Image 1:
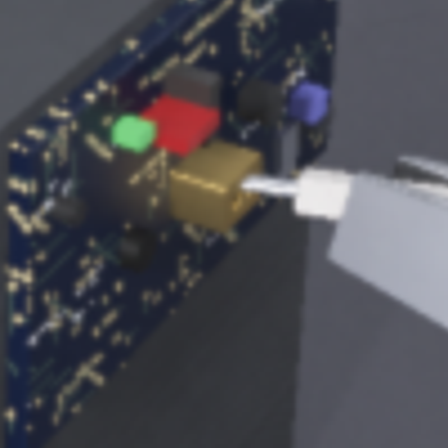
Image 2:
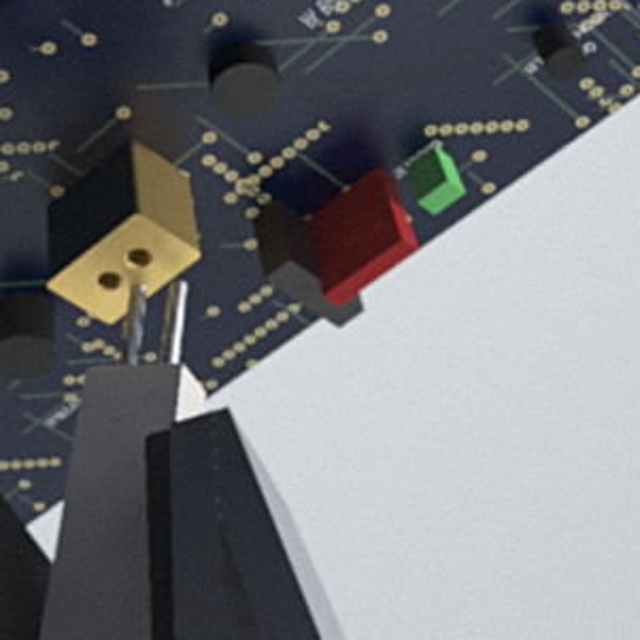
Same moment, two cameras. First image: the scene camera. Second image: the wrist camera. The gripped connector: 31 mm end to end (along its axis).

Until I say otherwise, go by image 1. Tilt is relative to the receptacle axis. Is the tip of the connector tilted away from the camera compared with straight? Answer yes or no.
no
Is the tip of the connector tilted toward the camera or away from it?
toward
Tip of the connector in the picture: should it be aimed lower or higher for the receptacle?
higher
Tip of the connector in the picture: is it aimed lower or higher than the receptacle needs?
lower
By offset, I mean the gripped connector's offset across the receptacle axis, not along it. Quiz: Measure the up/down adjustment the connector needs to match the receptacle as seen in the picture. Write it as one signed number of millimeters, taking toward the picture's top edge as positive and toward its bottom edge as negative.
-1.6 mm
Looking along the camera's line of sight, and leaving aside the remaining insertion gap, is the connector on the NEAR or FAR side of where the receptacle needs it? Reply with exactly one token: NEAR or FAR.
NEAR
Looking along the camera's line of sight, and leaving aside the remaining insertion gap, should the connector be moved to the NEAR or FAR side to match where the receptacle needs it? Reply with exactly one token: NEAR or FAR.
FAR
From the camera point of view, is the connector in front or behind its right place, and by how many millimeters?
In front, 2.5 mm
